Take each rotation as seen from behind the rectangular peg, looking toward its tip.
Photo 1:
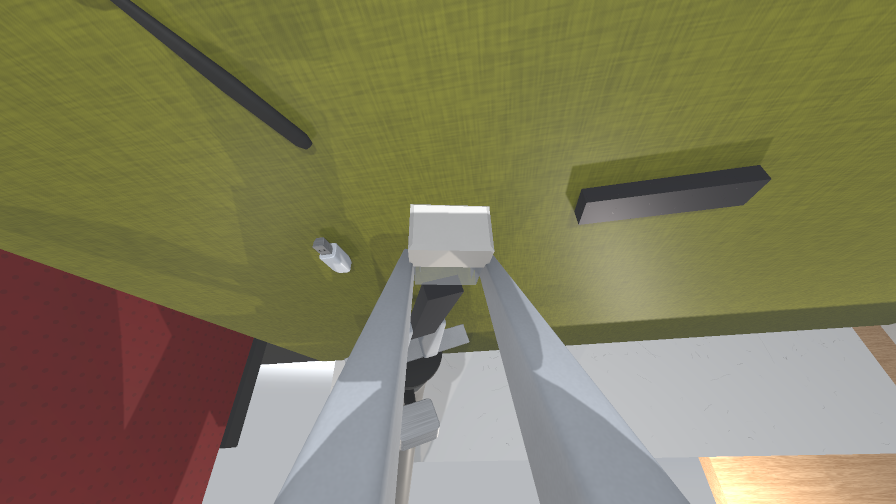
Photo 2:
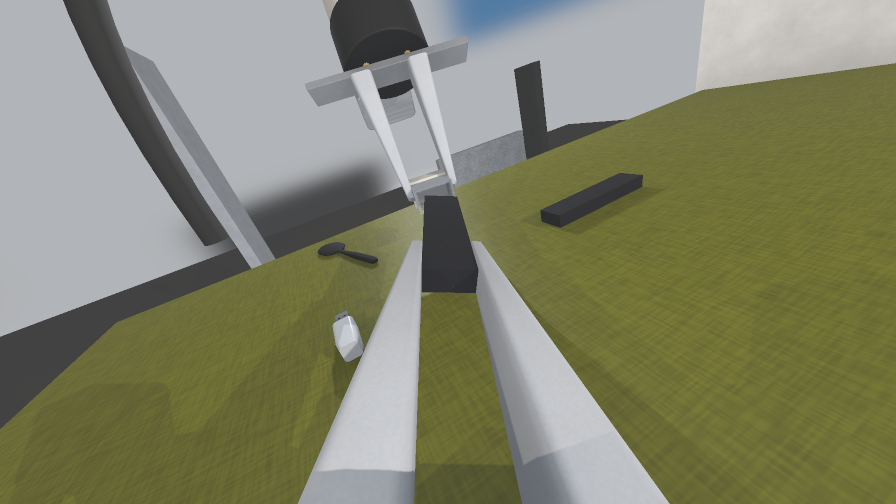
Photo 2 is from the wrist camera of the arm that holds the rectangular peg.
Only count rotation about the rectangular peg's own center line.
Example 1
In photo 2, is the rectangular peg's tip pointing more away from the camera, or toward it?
Away
